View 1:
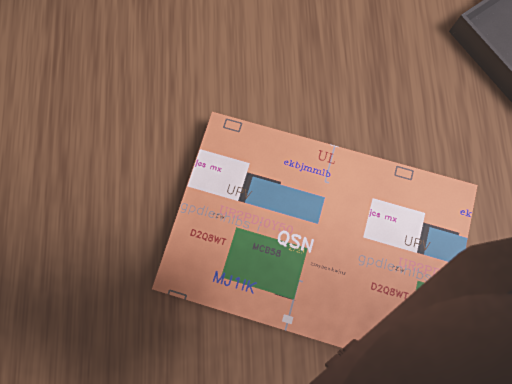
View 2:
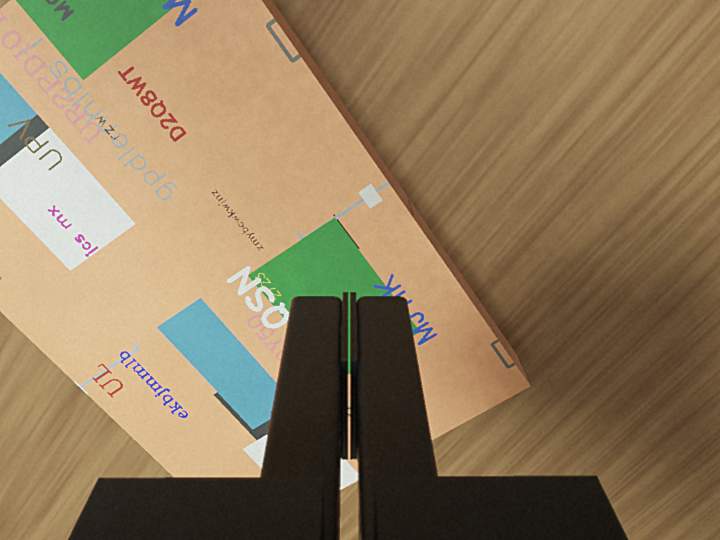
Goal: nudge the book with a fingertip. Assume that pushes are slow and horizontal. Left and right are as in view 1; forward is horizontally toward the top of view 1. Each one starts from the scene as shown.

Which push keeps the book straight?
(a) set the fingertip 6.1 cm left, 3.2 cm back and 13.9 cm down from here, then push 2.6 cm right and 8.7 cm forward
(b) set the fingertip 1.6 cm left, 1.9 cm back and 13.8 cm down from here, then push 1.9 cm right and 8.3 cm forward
(b)

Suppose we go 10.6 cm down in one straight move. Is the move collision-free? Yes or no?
Yes

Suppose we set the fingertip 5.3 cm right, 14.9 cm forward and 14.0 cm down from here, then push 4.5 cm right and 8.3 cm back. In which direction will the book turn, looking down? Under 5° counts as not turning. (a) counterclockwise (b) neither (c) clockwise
c

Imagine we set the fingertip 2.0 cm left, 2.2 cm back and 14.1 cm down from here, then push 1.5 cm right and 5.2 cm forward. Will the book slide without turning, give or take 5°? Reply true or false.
true

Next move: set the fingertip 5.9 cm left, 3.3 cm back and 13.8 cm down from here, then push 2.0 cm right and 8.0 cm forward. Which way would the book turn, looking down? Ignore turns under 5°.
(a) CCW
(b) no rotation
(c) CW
c

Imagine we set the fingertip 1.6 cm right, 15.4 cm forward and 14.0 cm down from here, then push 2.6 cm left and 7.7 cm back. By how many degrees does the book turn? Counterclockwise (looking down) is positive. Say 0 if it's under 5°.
16

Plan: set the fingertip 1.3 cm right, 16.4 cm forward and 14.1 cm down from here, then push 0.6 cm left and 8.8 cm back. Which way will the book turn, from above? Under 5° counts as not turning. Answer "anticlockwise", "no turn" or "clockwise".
no turn

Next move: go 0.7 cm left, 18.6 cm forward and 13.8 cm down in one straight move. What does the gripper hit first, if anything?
Nothing

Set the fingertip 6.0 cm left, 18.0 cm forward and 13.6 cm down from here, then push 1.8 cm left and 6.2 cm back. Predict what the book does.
It slides, and turns counterclockwise by about 20° (seen from above).
